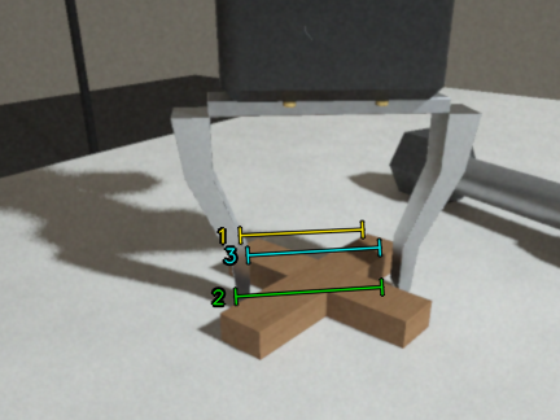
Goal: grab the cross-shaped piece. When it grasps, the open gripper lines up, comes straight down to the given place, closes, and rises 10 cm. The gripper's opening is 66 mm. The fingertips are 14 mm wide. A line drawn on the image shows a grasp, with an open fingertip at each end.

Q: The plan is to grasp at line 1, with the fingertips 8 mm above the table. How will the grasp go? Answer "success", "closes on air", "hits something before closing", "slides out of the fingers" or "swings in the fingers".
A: closes on air
